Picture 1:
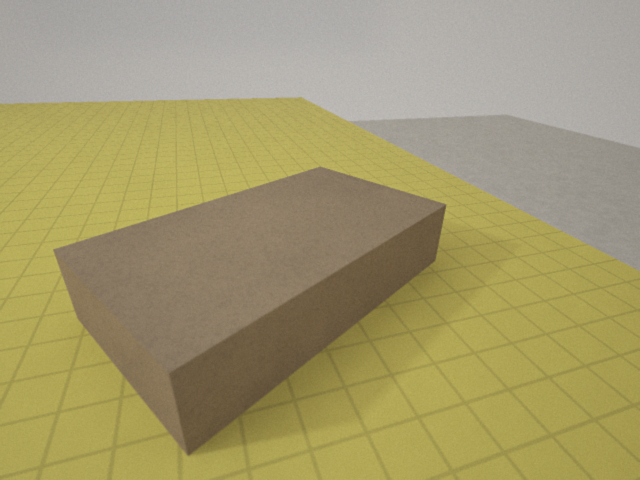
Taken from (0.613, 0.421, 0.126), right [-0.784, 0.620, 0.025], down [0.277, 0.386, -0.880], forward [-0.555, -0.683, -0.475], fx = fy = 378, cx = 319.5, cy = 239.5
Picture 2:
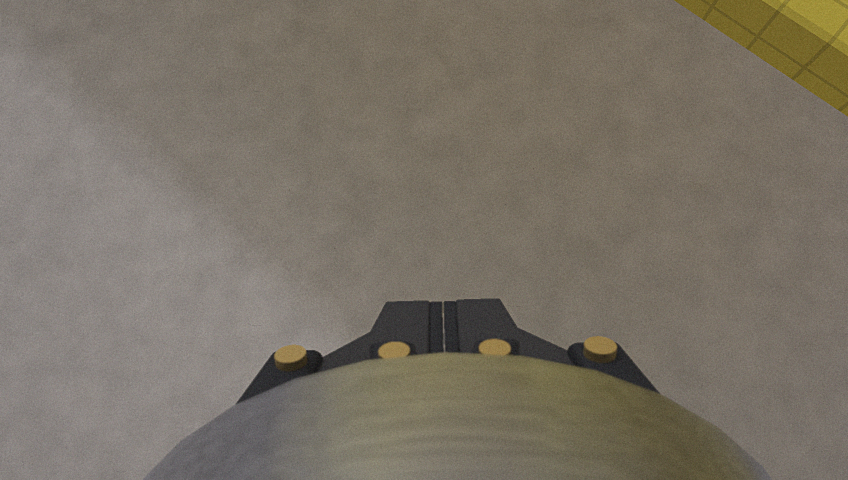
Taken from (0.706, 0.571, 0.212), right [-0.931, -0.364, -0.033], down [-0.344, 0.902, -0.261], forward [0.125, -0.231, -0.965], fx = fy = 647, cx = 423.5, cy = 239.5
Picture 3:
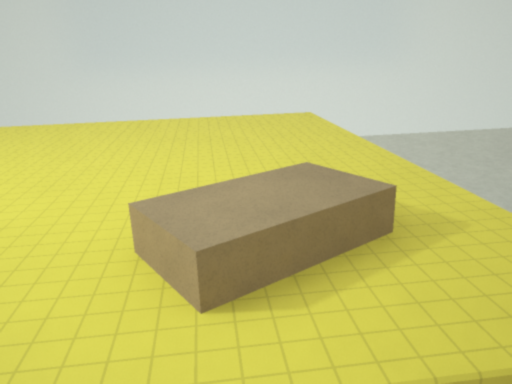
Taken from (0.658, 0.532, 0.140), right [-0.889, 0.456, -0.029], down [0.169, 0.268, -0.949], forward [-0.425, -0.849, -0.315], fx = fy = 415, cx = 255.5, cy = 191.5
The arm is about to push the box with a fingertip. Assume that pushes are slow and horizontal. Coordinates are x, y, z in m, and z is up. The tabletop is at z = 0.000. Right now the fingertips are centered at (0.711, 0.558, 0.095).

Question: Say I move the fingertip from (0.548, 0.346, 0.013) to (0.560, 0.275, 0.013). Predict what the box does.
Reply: It slides, and turns clockwise by about 25° (seen from above).
